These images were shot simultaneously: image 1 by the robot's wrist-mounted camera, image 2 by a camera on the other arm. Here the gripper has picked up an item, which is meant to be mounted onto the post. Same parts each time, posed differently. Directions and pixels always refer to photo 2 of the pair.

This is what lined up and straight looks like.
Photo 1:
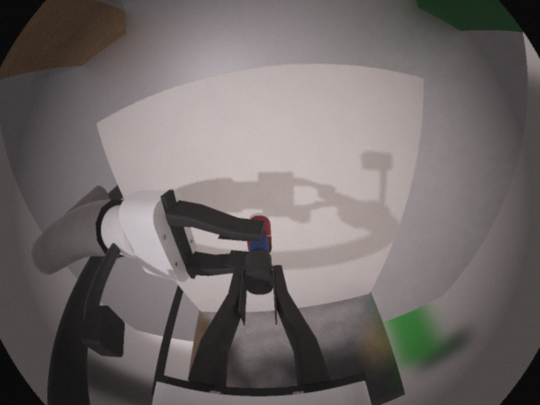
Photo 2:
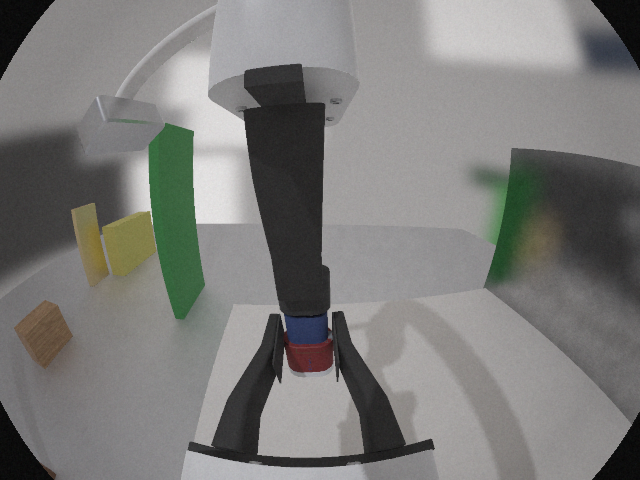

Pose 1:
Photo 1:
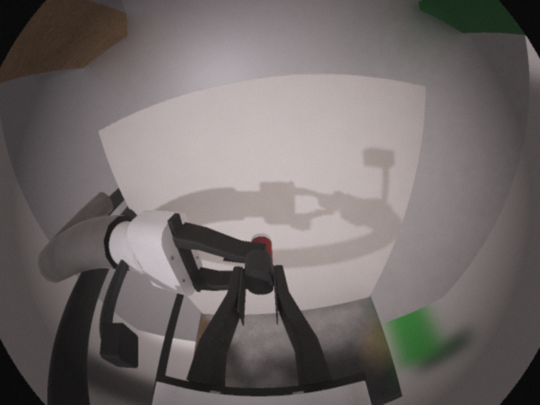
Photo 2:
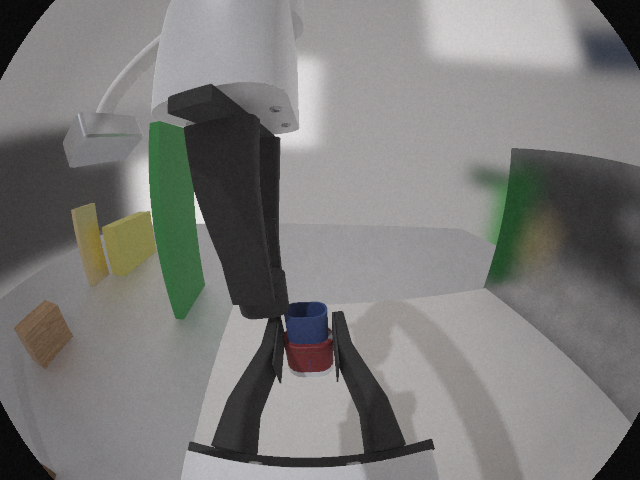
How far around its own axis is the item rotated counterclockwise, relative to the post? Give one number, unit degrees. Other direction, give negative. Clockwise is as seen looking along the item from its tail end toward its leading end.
+9
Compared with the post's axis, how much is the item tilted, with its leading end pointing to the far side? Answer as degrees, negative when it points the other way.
+2
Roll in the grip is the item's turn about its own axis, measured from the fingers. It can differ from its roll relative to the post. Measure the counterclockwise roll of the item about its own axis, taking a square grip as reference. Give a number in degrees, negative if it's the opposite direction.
+9
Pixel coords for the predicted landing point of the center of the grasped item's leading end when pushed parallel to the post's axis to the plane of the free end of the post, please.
(265, 309)

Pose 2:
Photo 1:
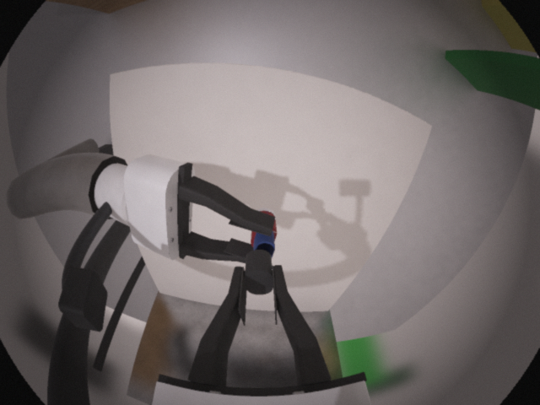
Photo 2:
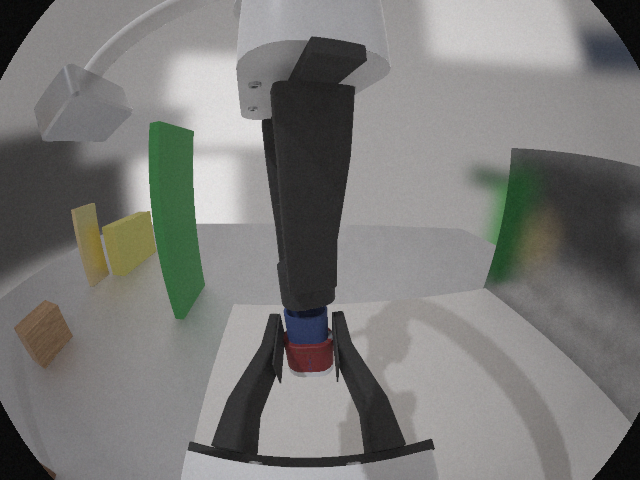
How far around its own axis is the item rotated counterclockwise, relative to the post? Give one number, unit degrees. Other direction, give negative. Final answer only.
+16
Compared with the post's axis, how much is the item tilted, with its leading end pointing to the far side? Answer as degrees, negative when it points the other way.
0
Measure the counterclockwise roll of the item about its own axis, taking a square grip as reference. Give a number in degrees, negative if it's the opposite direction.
0
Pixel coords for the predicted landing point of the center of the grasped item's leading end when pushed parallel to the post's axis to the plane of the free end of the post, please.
(309, 313)

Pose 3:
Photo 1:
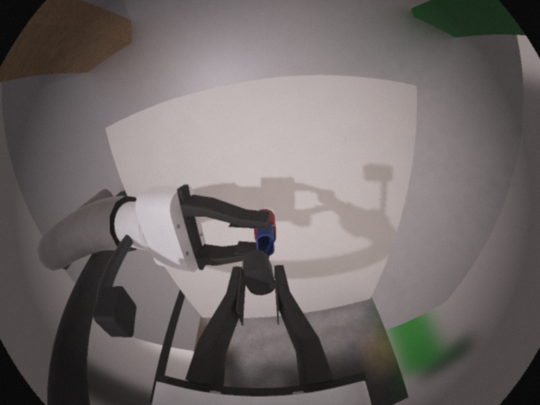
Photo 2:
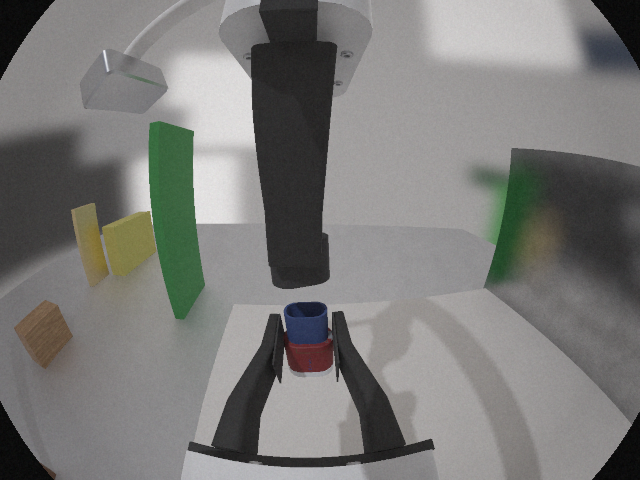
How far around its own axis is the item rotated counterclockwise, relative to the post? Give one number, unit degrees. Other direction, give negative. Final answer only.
+16
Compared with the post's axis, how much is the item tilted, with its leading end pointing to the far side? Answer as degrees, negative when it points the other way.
-4
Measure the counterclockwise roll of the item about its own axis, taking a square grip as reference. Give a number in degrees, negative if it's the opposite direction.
+16
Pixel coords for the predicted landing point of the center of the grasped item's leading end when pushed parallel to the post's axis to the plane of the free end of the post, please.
(304, 316)

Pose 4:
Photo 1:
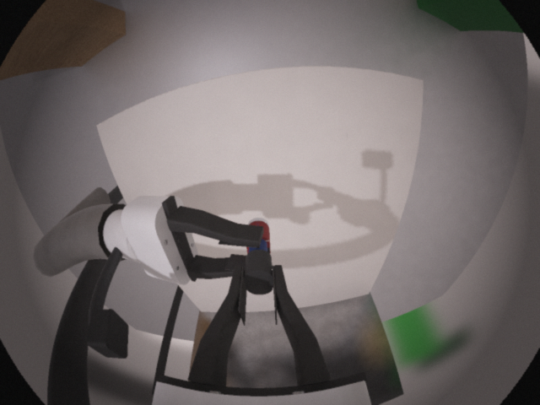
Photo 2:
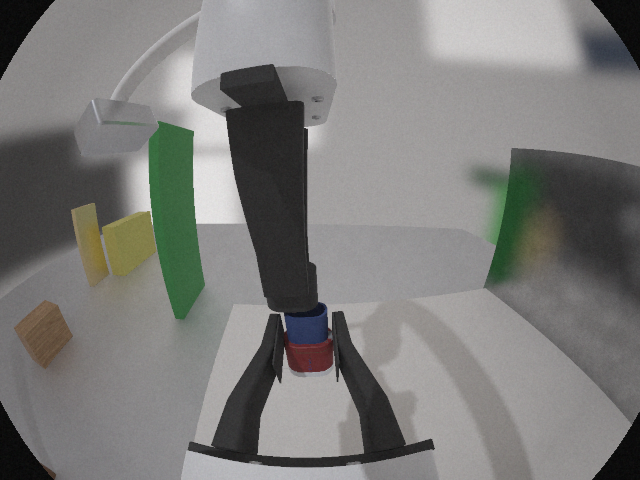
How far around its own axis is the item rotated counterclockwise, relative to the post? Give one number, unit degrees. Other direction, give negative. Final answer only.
0
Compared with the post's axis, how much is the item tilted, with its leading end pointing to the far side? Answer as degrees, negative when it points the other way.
0
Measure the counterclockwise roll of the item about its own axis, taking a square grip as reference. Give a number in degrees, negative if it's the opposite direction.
0
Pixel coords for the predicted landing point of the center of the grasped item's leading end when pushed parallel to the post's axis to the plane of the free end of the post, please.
(293, 308)
